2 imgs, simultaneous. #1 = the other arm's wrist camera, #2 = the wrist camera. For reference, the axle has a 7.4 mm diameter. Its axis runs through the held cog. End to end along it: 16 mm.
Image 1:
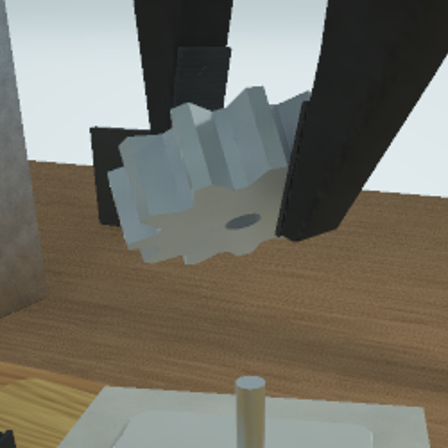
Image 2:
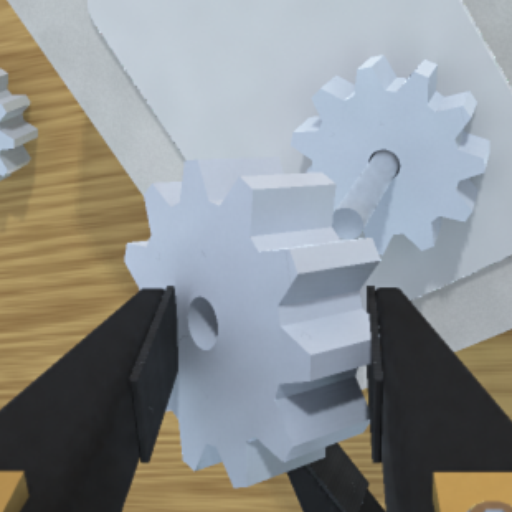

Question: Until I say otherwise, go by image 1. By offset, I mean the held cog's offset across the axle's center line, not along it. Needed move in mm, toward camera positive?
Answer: 1 mm

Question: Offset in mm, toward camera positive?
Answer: -1 mm

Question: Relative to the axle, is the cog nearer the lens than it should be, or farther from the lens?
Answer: Farther

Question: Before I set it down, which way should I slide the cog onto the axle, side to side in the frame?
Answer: Right

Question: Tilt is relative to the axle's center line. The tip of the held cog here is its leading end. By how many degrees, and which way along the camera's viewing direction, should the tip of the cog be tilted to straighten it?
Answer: 31.5° away from the camera

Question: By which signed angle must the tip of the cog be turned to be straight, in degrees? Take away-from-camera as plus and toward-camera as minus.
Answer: +31.5°

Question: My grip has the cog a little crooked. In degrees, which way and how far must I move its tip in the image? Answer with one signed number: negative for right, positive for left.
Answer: 15.8°
